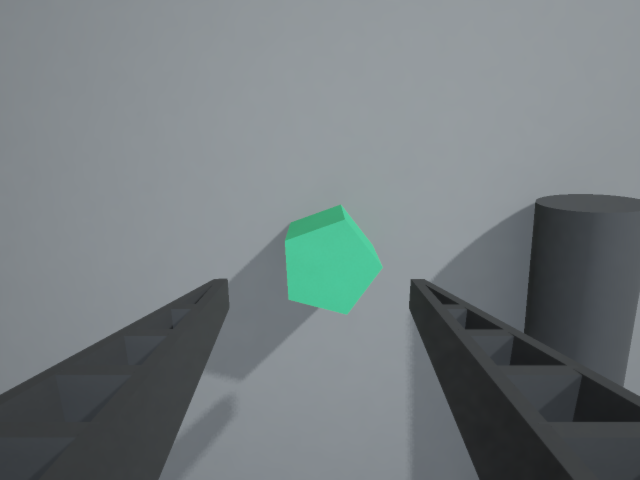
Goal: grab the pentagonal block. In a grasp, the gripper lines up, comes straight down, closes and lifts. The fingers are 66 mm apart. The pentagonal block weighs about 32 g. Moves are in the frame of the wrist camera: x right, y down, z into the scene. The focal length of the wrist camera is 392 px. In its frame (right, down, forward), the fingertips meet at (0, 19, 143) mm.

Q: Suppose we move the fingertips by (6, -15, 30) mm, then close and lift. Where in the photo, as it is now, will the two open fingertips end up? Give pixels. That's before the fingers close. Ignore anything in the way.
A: (258, 249) and (407, 249)

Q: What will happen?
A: It's held firmly, and lifts cleanly.

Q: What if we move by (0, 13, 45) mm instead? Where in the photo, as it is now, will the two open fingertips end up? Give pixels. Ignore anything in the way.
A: (250, 307) and (388, 307)

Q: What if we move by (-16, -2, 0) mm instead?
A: (183, 286) and (364, 286)

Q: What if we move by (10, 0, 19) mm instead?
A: (262, 287) and (422, 287)
